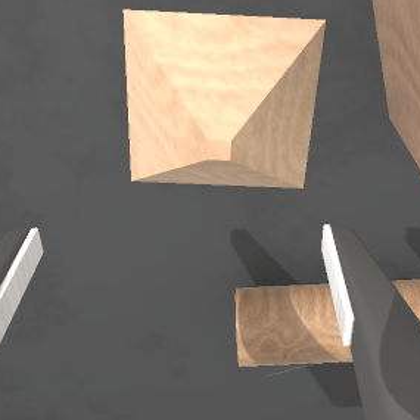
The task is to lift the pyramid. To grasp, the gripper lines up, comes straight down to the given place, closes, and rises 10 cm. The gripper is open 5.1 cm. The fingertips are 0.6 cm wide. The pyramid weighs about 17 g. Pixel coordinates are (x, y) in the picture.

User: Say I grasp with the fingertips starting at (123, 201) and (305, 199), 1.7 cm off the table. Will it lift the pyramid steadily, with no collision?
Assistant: No.
